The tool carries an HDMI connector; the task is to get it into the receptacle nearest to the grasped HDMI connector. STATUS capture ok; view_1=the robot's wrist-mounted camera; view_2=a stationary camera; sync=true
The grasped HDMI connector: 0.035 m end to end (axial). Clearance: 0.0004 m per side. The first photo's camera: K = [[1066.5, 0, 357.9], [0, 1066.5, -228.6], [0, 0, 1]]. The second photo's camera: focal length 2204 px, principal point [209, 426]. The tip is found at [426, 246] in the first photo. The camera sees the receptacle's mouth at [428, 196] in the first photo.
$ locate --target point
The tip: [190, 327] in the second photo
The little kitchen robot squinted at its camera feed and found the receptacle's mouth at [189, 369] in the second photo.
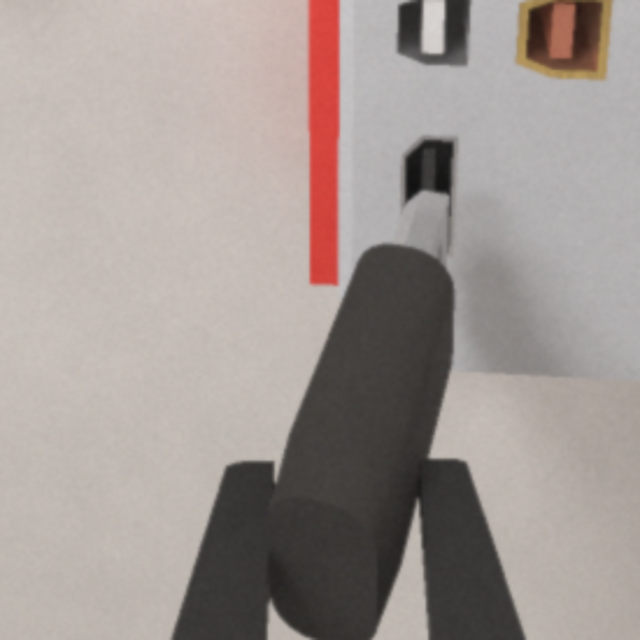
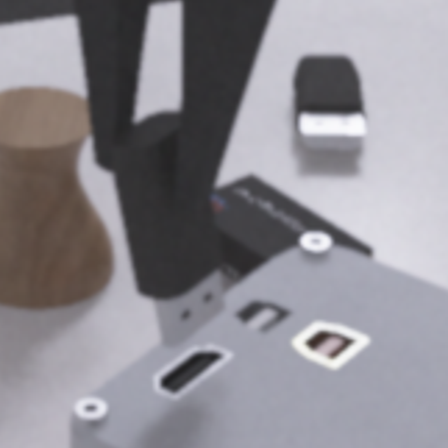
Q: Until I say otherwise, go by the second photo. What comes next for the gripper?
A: Tilt the HDMI connector's rear end 11 degrees right and 7 degrees to the near side, pivoting on its tip. Then guide it straight in.
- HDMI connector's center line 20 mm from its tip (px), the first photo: [375, 406]
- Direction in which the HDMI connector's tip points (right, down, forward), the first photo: [0.28, -0.29, 0.92]
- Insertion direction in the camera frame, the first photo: [0.05, -0.28, 0.96]
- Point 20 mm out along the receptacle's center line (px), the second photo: [192, 267]
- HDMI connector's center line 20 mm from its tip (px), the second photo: [168, 216]
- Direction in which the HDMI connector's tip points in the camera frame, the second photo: [0.17, 0.85, 0.49]
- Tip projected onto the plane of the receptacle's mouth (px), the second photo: [189, 368]
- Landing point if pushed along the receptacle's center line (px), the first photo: [426, 194]
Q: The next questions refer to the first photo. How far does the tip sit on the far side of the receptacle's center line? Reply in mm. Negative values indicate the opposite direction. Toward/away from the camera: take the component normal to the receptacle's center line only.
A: -0.3
